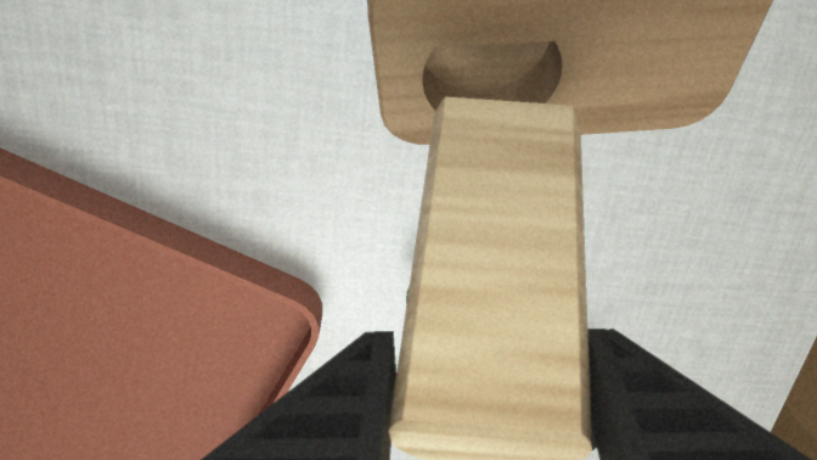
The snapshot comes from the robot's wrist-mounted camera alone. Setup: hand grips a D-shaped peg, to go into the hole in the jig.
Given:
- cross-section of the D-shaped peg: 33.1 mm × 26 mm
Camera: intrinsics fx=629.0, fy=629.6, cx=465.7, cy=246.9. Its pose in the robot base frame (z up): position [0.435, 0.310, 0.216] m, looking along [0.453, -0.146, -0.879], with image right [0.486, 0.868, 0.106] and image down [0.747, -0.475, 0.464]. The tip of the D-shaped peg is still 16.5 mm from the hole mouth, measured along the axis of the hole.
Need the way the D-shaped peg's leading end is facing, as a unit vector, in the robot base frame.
[-0.33, 0.38, -0.86]

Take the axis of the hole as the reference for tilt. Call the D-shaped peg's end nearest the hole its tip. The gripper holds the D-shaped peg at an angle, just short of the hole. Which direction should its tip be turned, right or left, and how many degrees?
Left, 11 degrees

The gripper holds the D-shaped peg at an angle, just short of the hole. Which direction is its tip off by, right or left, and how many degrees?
Right, 11 degrees

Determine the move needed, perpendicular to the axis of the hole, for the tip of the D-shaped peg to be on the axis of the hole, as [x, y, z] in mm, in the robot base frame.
[-1.6, -0.2, 0.7]

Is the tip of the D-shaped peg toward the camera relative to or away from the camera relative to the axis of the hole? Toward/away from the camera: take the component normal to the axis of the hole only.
away
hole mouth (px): (492, 77)
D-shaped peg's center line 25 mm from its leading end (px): (500, 222)
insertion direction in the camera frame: [-0.11, -0.82, 0.56]
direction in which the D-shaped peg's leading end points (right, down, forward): [0.08, -0.83, 0.55]
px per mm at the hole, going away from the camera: 3.2
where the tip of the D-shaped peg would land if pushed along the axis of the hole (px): (495, 82)
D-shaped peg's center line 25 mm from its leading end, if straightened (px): (523, 221)
